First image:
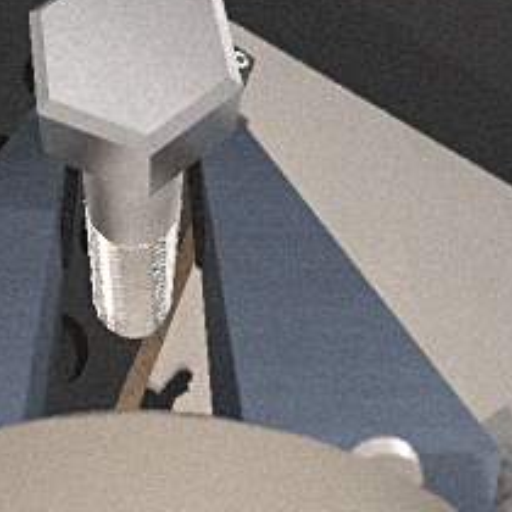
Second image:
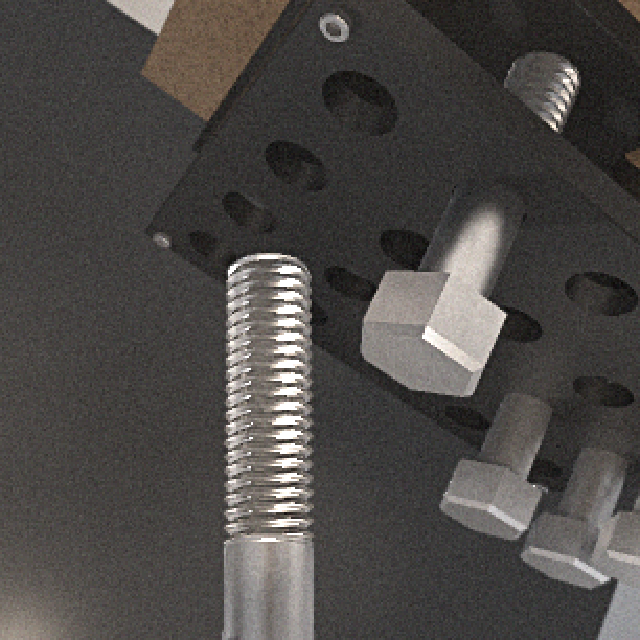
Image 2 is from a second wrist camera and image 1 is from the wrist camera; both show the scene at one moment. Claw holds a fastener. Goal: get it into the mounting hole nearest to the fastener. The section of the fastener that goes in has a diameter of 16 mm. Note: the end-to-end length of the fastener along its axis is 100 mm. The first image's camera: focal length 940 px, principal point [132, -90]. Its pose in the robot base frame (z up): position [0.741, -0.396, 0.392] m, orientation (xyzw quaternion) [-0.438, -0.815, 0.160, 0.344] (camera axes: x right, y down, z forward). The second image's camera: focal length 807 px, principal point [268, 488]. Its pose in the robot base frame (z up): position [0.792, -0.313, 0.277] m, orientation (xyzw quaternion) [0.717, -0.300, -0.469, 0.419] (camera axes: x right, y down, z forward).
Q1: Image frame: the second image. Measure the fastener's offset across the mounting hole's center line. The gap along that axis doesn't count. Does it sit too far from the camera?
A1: Yes.

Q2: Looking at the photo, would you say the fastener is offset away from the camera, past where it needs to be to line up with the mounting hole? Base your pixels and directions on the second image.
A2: Yes

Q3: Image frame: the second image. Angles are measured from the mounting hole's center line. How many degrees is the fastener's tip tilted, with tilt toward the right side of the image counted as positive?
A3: -24.6°

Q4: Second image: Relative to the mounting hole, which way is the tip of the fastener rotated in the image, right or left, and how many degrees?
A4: Left, 24.6 degrees
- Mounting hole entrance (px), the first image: [56, 347]
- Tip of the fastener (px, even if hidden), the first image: [132, 299]
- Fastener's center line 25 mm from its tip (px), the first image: [132, 257]
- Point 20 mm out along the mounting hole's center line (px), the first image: [89, 326]
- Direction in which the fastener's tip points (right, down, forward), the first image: [0.00, 0.64, 0.77]
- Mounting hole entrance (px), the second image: [359, 104]
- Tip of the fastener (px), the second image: [268, 271]
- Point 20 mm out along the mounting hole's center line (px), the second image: [318, 186]
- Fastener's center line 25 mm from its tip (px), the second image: [268, 398]
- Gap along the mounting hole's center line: 39.9 mm
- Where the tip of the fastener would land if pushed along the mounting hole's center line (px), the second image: [353, 105]
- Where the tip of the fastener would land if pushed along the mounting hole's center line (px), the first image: [61, 344]
